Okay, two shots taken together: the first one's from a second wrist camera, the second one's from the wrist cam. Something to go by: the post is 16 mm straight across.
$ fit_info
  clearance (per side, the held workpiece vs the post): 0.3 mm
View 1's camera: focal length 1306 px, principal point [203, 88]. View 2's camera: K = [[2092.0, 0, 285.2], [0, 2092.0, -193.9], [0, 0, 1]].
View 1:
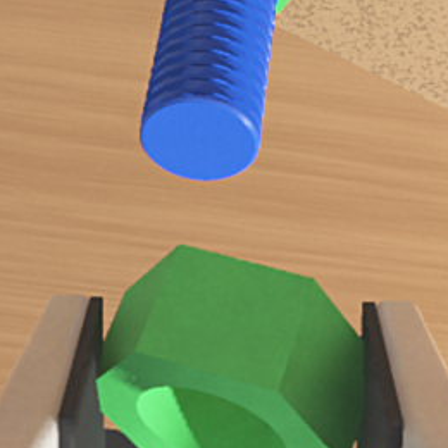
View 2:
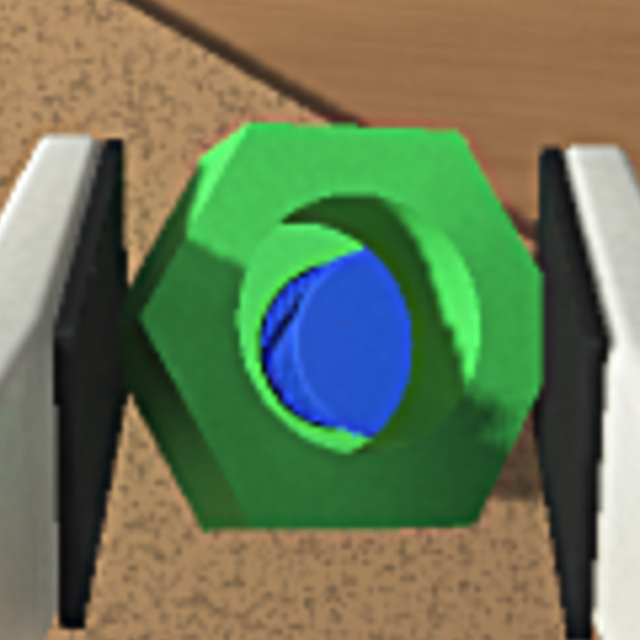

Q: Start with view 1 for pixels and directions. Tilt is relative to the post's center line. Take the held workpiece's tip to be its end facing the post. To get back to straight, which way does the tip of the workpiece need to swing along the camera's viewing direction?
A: Away from the camera
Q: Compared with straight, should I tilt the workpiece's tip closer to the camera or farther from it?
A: Farther from the camera.
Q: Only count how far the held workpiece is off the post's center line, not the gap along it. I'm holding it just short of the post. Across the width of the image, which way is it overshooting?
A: To the right.
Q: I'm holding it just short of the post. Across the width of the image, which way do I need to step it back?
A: To the left.
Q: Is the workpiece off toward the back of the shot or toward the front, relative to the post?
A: Toward the front
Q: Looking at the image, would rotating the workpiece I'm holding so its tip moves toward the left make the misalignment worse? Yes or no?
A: No
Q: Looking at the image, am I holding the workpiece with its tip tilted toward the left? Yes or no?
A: No
